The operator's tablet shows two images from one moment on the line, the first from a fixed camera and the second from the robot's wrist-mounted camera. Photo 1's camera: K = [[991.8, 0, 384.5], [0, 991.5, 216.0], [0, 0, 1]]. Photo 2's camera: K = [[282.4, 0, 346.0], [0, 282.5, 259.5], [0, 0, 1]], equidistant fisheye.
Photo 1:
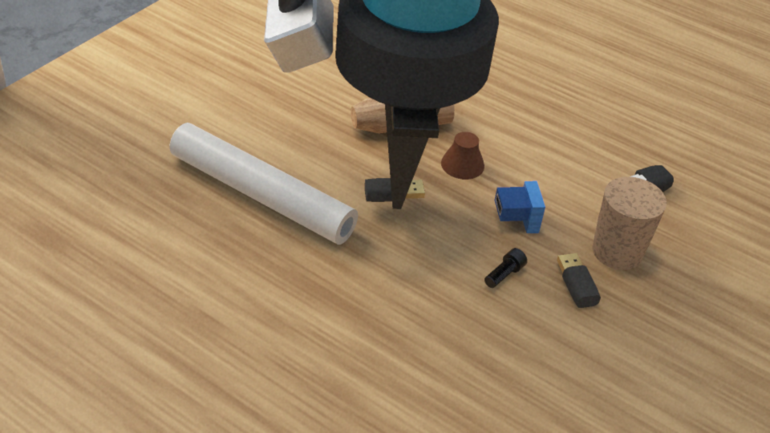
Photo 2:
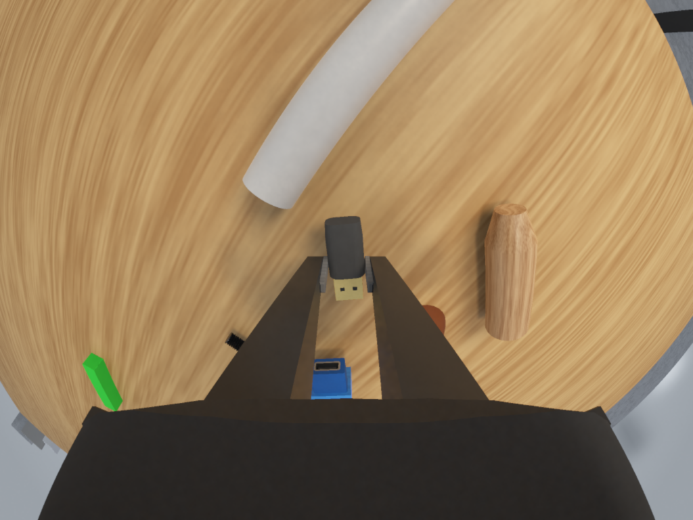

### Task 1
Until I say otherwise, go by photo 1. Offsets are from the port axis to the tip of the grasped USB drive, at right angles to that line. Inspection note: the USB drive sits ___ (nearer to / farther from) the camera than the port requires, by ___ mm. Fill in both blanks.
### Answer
Farther from, 11.1 mm
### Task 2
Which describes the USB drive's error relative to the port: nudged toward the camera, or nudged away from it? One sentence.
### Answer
It's nudged away from the camera.
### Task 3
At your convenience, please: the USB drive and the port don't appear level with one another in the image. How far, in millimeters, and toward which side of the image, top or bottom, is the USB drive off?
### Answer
Toward the top, 10.7 mm
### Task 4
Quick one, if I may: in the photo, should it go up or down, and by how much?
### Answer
Down, 10.7 mm
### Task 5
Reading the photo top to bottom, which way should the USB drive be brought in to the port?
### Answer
Toward the bottom
